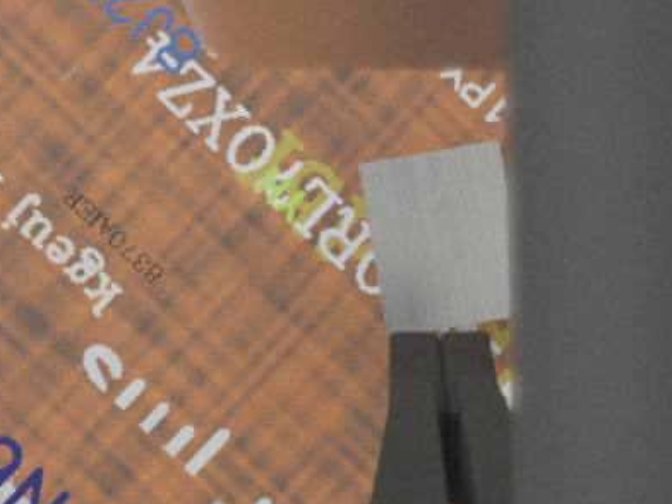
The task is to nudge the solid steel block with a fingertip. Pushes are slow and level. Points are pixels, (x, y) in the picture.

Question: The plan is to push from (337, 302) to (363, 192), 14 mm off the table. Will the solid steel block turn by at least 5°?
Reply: Yes
